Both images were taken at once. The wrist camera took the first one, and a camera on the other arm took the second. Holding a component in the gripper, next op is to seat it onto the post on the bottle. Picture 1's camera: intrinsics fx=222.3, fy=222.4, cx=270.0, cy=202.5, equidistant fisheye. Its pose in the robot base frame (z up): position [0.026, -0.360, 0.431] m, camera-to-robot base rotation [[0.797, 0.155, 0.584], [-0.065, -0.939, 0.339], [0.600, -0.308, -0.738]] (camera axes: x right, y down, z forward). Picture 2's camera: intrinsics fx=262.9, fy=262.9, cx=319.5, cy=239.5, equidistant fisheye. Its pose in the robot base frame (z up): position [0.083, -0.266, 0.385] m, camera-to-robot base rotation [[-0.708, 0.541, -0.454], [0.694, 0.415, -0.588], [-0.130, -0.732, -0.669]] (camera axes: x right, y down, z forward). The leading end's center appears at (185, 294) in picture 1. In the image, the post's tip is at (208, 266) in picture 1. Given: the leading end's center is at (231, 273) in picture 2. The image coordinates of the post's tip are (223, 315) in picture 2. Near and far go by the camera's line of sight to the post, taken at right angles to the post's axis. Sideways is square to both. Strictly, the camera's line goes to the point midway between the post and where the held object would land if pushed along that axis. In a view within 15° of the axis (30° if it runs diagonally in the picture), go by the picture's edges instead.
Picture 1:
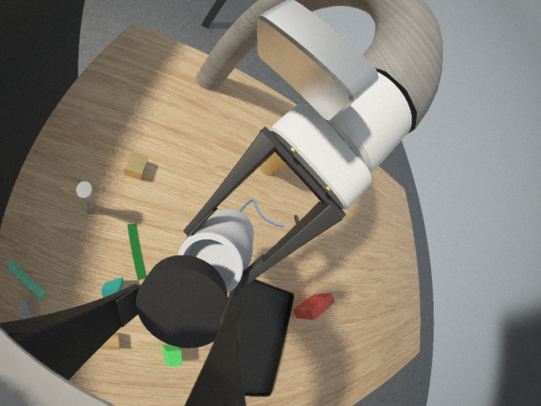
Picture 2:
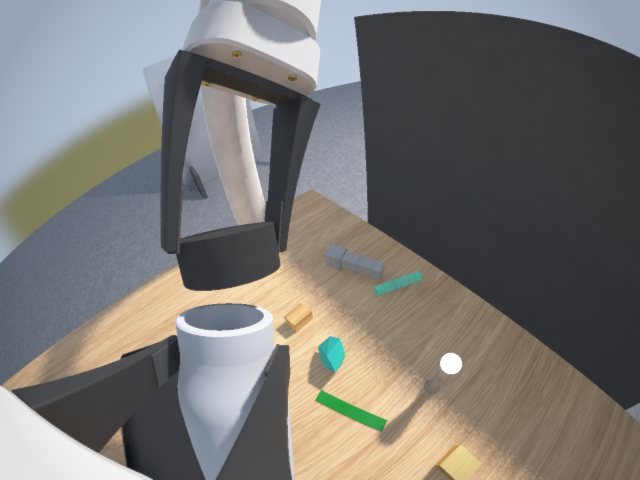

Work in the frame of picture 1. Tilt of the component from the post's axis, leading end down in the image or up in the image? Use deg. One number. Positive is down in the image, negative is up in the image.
-1

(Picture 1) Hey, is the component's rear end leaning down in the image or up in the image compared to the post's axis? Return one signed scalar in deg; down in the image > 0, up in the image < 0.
1

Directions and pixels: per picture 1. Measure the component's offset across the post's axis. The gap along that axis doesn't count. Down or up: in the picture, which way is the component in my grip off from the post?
down

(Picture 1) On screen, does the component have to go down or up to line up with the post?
Up

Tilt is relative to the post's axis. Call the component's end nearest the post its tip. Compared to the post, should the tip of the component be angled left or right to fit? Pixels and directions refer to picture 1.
Right.

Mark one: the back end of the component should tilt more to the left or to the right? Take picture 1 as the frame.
left
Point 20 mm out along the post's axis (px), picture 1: (201, 277)
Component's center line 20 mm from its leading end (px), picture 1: (182, 309)
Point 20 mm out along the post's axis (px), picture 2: (221, 274)
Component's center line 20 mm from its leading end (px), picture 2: (224, 236)
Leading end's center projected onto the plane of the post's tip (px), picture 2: (233, 305)
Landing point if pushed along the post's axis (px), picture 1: (193, 283)

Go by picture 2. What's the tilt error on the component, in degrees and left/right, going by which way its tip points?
11° right

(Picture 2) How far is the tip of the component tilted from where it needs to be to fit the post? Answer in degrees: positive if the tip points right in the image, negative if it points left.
+11°

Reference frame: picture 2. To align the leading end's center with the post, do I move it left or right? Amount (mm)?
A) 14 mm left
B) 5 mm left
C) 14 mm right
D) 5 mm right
B

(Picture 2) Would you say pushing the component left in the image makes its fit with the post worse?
No
